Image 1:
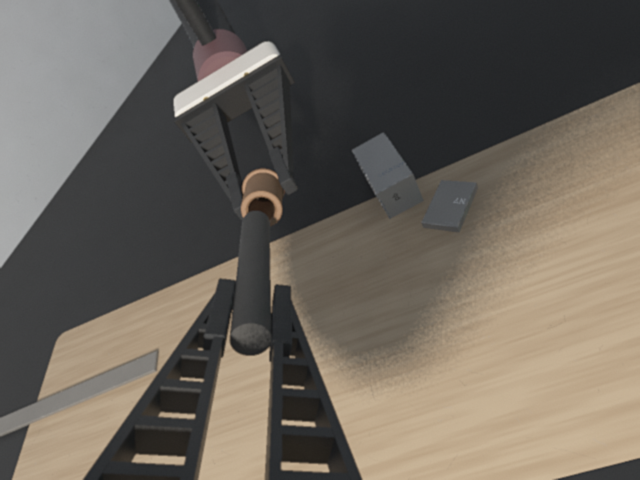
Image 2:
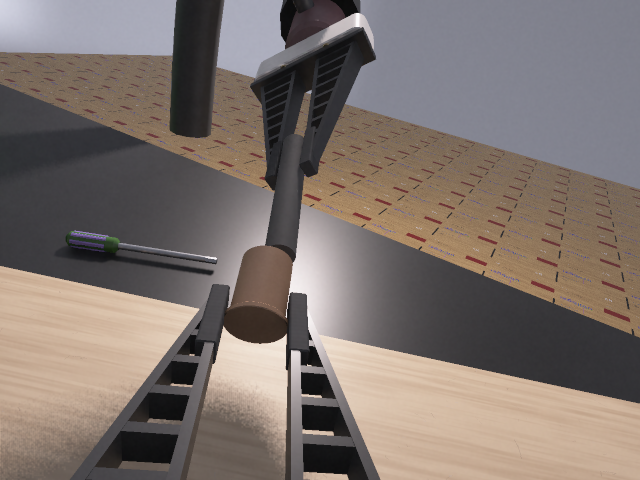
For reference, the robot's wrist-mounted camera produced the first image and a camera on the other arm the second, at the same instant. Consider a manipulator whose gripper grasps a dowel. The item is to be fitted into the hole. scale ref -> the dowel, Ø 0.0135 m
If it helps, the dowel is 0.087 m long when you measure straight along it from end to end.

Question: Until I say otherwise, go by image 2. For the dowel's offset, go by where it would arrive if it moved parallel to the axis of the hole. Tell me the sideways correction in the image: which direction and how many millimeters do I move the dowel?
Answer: Left, 4.3 mm
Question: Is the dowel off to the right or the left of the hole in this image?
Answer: The right
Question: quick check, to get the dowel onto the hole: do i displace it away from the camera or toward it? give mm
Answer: toward the camera, 2.2 mm
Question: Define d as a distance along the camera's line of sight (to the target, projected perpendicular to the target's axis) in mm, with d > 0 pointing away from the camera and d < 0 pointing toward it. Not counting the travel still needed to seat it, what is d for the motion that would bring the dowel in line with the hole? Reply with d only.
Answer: -2.2
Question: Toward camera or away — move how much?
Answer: 2.2 mm toward the camera.
